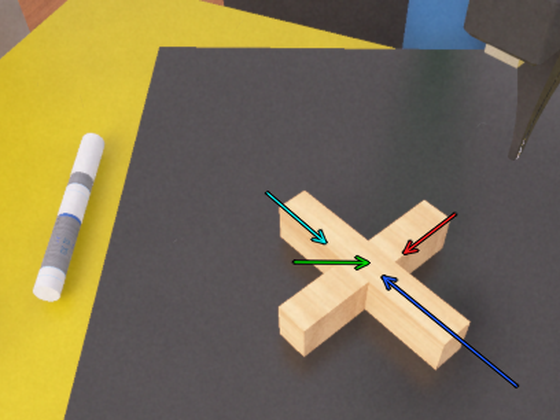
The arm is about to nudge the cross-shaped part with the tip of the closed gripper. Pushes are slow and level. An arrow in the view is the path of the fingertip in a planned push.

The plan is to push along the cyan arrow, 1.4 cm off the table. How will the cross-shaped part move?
It slides along with almost no turn.
